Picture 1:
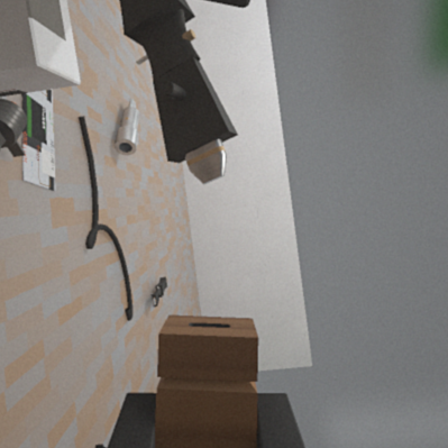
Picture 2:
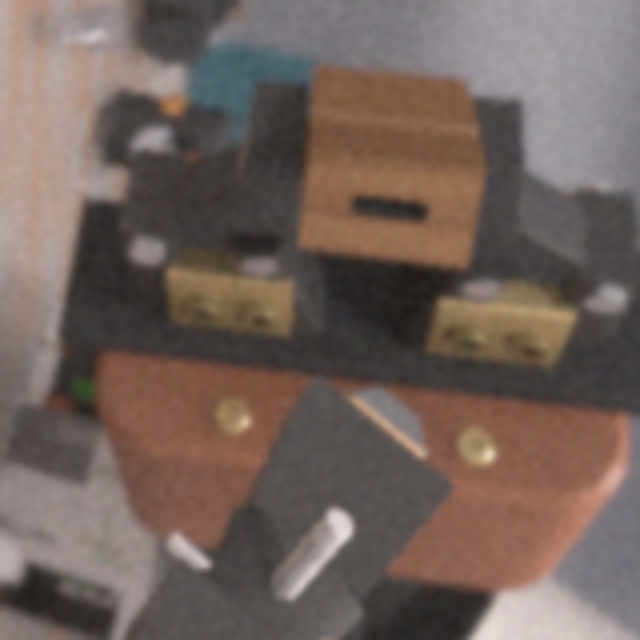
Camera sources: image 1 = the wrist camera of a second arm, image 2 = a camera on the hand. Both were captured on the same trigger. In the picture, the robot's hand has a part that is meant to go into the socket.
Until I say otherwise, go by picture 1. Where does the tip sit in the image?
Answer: [213, 180]

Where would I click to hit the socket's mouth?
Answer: [209, 325]

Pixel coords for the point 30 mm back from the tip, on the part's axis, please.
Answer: [166, 43]

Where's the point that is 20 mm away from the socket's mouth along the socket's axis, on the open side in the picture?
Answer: [212, 222]

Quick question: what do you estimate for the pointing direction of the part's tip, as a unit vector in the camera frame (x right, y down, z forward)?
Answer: [0.32, 0.93, -0.16]

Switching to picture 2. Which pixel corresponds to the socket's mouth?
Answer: [389, 208]

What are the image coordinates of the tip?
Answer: [395, 407]

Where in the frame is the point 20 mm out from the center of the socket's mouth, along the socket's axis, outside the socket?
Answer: [396, 319]

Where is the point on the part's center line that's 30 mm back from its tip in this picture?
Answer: [258, 619]

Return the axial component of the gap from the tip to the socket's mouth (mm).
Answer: 28 mm

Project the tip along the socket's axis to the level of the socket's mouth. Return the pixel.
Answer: [385, 237]

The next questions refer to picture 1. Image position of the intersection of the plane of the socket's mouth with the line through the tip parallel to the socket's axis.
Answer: [209, 331]

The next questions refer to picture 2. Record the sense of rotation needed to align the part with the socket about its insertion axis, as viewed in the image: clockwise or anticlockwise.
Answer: anticlockwise

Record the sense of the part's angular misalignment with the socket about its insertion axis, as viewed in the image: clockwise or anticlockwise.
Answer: clockwise

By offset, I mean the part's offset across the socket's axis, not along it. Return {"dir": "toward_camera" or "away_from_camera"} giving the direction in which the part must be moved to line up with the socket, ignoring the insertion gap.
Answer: {"dir": "toward_camera"}

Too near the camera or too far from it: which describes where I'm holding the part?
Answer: Too far from it.

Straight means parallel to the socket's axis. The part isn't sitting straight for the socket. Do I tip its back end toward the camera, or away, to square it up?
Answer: Away

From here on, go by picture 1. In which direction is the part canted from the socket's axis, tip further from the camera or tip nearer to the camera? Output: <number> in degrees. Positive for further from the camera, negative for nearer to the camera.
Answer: -6
